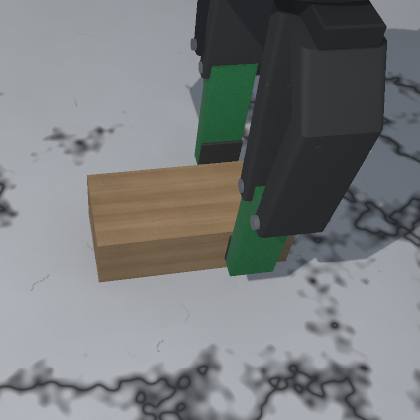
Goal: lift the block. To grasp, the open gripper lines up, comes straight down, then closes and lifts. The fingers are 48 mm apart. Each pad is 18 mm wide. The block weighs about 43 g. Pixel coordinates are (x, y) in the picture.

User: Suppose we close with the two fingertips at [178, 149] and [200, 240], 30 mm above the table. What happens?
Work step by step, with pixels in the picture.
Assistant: Way in: clear.
Between the pads: nothing. They close 5 mm short of it.
Answer: The fingers miss it, and close on air.
